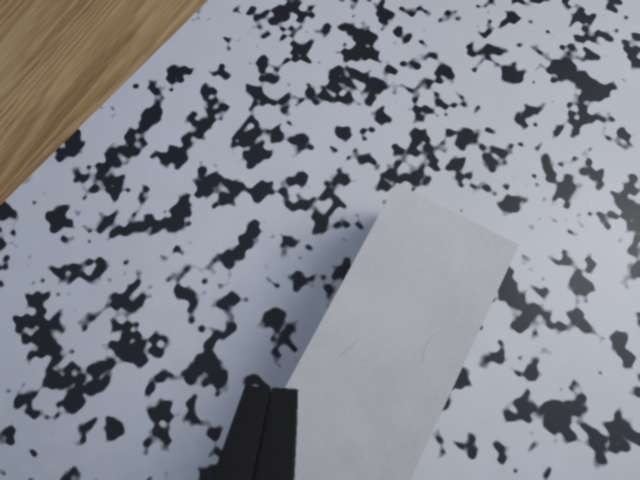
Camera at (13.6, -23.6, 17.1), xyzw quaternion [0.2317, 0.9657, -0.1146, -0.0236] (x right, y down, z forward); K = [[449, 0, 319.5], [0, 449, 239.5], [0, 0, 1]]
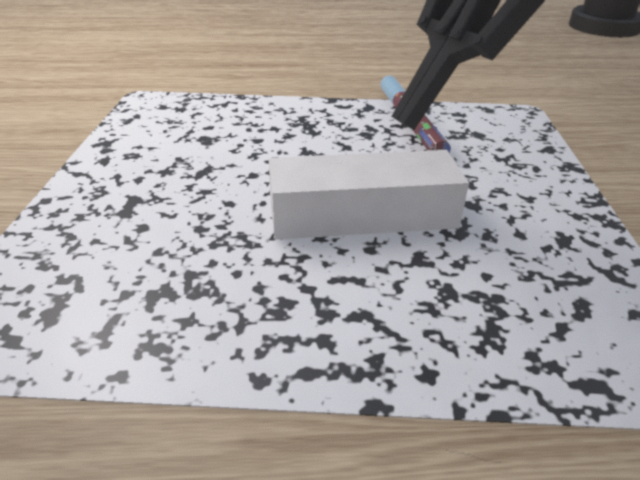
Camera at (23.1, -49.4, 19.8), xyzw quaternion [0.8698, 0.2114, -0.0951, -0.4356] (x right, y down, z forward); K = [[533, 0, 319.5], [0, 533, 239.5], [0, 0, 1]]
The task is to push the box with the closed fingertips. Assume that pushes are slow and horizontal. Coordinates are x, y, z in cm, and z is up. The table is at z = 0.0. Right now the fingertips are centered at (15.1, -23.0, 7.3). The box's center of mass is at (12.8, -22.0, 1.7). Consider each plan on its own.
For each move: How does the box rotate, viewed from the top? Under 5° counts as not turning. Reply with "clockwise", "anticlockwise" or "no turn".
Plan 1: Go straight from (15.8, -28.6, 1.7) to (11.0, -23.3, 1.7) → clockwise
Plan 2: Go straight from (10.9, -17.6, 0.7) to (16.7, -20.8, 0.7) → clockwise
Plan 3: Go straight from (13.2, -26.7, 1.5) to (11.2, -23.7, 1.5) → clockwise
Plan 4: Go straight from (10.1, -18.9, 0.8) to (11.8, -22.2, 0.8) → anticlockwise
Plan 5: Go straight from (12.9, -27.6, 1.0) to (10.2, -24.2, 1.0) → clockwise
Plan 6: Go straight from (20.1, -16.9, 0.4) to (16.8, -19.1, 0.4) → no turn
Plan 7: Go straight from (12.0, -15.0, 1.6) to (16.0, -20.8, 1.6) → clockwise
